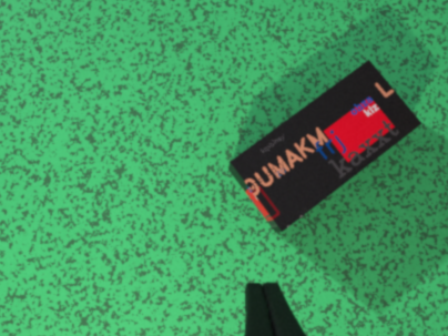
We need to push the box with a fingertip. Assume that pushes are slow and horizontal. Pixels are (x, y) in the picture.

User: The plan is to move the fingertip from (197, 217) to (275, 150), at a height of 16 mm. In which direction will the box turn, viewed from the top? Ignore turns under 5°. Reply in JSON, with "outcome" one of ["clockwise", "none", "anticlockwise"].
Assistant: {"outcome": "clockwise"}
